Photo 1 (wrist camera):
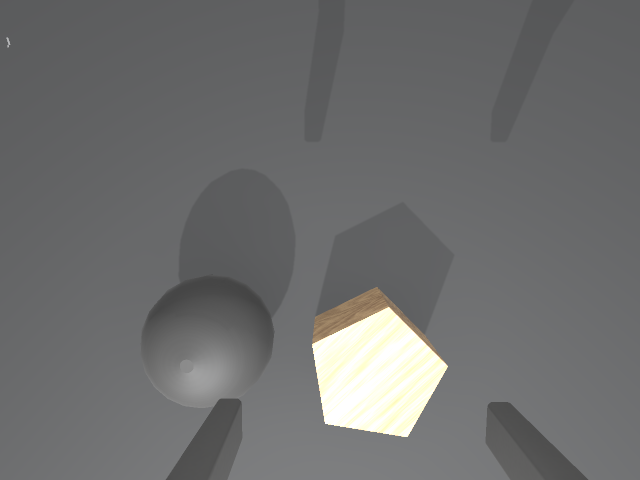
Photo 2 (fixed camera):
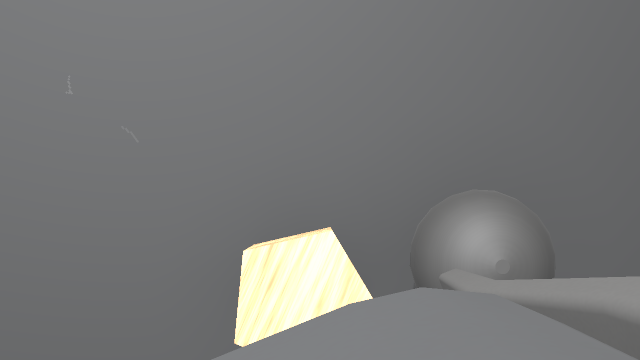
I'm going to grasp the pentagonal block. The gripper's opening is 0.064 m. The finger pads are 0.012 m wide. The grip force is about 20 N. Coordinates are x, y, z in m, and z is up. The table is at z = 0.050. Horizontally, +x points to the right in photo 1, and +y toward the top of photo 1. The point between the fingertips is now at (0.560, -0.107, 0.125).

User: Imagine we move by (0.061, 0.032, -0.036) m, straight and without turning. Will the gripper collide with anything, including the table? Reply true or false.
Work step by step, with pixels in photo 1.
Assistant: Path of the gripper's tip: (363, 422) to (528, 276)
Height above the table: 0.075 m to 0.038 m
Nothing is in the way.
Answer: false

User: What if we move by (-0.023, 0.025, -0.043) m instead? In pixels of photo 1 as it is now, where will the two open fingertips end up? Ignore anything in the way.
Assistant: (204, 289) and (376, 290)

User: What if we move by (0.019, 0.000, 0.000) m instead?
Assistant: (313, 421) and (559, 425)

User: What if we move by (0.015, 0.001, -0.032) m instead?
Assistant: (305, 363) and (489, 365)

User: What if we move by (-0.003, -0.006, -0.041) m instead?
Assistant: (258, 372) and (430, 374)

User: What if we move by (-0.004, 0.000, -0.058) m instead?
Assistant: (264, 340) and (417, 341)

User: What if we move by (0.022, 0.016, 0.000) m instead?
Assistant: (327, 364) and (577, 367)

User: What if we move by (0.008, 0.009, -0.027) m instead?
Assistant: (284, 349) and (478, 352)
